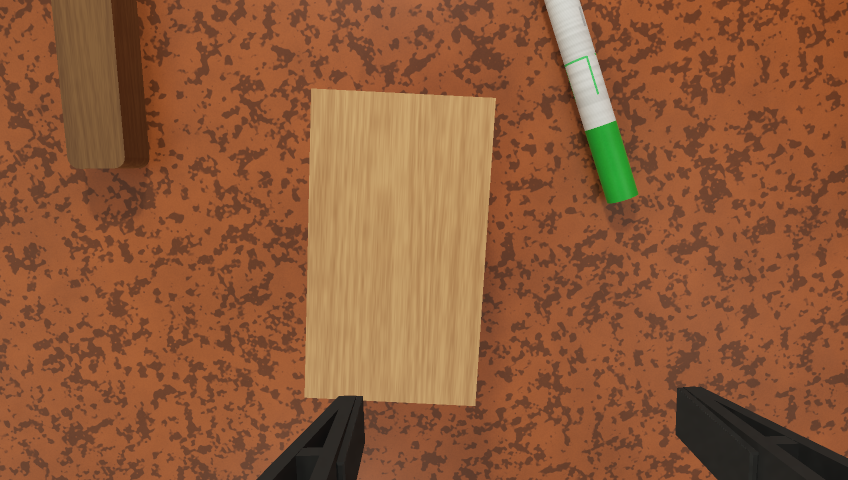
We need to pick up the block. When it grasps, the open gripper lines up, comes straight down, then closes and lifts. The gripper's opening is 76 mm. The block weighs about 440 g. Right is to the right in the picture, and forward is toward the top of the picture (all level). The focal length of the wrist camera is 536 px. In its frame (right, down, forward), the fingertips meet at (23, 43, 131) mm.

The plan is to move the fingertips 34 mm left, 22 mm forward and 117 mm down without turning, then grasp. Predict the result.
It's held firmly, and lifts cleanly.

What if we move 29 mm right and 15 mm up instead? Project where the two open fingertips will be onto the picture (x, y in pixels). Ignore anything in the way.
(491, 451) and (843, 442)

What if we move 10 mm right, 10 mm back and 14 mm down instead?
(407, 430) and (686, 423)
